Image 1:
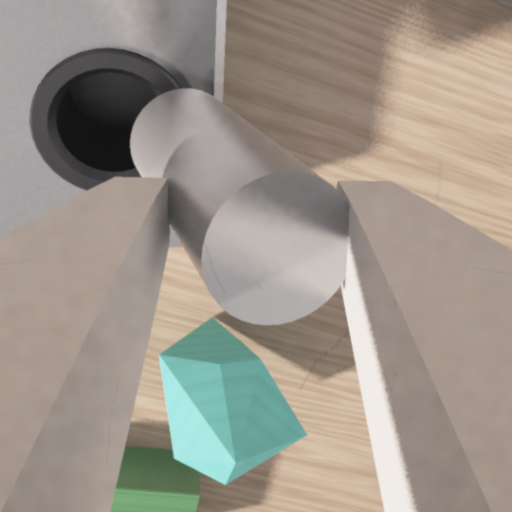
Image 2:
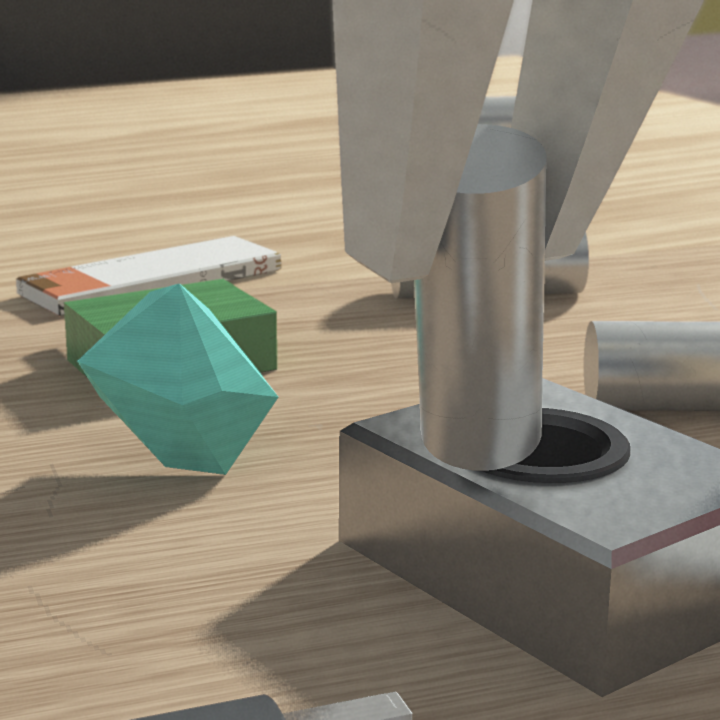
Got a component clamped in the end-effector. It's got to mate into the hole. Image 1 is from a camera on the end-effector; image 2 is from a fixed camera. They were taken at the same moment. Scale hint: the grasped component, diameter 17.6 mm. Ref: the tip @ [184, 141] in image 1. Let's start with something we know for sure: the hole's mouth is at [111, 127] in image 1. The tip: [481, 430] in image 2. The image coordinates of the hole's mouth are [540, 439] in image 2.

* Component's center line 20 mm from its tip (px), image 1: [217, 178]
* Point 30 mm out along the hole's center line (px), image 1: [87, 225]
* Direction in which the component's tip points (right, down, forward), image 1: [-0.31, -0.26, 0.91]
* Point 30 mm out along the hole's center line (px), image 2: [551, 248]
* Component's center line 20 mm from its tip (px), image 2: [479, 319]
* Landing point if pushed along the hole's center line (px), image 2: [480, 457]
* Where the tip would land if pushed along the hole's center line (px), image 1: [184, 130]
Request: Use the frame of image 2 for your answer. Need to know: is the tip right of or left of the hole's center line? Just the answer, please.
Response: Left
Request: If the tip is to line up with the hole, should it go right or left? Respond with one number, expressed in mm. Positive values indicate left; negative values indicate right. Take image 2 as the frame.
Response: -8.9
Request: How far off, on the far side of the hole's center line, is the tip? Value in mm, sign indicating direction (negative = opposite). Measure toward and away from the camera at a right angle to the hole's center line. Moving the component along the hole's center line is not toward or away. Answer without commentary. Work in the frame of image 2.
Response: -8.3
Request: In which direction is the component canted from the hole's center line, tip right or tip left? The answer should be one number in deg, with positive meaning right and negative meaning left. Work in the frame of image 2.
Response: +2
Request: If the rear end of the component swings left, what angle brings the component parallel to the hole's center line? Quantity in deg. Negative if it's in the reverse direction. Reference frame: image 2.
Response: -2
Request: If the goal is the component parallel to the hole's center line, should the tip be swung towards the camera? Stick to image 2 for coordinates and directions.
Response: Yes
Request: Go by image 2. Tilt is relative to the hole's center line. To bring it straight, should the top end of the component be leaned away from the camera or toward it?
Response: Lean it 18 degrees away from the camera.
